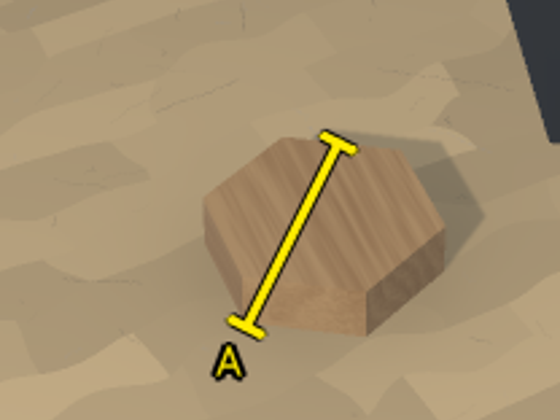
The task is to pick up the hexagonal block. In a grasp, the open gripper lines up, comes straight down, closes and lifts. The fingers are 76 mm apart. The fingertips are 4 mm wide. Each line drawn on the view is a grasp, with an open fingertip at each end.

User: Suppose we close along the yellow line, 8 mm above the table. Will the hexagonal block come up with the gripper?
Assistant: Yes
